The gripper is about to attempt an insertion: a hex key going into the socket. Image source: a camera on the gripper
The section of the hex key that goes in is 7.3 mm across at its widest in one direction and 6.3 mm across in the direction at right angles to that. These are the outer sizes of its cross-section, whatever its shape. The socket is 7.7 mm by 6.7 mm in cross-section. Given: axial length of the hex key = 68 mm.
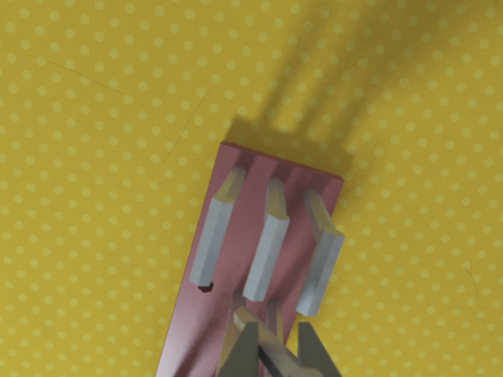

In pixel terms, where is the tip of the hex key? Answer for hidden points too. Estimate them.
(242, 315)
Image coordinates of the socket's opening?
(205, 285)
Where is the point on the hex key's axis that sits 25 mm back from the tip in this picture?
(259, 336)
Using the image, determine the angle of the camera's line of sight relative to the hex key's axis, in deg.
18
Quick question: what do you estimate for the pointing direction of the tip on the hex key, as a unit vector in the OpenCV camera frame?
[-0.29, 0.10, 0.95]
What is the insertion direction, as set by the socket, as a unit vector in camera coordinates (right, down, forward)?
[0.00, -0.20, 0.98]
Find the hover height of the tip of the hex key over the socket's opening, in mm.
34
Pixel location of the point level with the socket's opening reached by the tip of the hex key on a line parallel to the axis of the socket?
(248, 274)
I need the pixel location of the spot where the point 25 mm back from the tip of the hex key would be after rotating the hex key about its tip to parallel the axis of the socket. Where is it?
(235, 362)
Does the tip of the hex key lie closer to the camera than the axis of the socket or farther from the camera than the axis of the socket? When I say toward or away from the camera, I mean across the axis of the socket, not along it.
closer
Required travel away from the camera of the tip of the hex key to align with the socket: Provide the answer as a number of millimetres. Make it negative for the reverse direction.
11
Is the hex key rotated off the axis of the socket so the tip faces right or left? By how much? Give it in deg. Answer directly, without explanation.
12 degrees left
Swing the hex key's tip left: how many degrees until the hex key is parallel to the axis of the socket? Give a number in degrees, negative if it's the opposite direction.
-12
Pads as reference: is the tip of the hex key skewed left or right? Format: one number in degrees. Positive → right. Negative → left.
-17
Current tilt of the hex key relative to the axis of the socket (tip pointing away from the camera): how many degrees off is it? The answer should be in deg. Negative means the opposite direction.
21
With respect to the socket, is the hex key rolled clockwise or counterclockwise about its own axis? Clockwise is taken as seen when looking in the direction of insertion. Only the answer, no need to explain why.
counterclockwise
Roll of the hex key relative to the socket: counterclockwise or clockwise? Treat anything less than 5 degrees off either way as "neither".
counterclockwise
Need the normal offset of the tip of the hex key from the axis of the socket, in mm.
20
